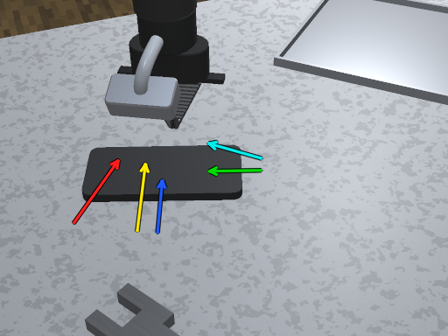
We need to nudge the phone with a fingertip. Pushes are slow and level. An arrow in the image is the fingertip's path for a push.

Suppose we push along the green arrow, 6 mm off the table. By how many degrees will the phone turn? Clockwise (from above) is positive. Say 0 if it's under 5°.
0
